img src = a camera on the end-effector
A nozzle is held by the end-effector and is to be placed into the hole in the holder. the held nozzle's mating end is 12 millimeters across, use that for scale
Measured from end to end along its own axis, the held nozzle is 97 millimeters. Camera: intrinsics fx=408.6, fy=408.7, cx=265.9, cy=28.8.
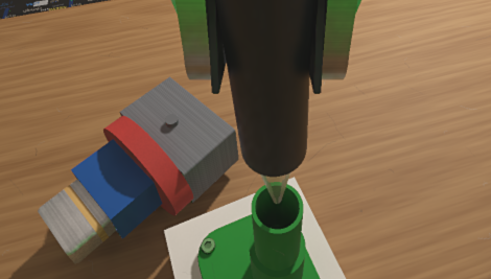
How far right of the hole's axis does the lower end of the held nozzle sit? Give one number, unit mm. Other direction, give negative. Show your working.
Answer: Leading end at (277, 199), hole at (277, 206)
Gap along the axis ≈ 3.9 mm
Pushed straight in, it lands at (277, 205)
Its miss has a component of 0.0 px left
Scale that way ≈ 3.31 px/mm
Offset = 0.0 / 3.31 = 0.0 mm
Answer: 0.0
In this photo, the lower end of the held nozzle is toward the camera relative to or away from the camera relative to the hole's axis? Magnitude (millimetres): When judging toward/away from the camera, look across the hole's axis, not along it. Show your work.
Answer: Leading end at (277, 199), hole at (277, 206)
Gap along the axis ≈ 3.9 mm
Pushed straight in, it lands at (277, 205)
Its miss has a component of 0.7 px away from the camera
Scale that way ≈ 3.27 px/mm
Offset = 0.7 / 3.27 = 0.2 mm
Answer: Away, 0.2 mm
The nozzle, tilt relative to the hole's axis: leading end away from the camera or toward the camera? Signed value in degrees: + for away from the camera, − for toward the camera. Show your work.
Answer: If it were straight, the nozzle would be seen about 26° from end-on
It's seen about 25° from end-on
Its tail end leans 26 - 25 = 1° toward the camera, so its leading end points away from the camera
Answer: 1
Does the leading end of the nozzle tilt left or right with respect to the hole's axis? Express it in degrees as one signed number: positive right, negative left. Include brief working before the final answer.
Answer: Leading end at (277, 199)
50 mm back along its center line: (270, 93)
If it were straight, that would be at (276, 89)
The difference has a component of 6.3 px left
At about 4.68 px/mm, that's 6.3 / 4.68 = 1.3 mm
Its tail end leans asin(1.3 / 50) = 1° that way, so its leading end points right
Answer: 1
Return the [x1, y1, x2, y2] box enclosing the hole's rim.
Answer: [255, 185, 299, 229]
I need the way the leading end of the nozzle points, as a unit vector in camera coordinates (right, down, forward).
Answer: [0.05, 0.73, 0.68]
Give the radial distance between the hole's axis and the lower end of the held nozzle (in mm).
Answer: 0.2 mm
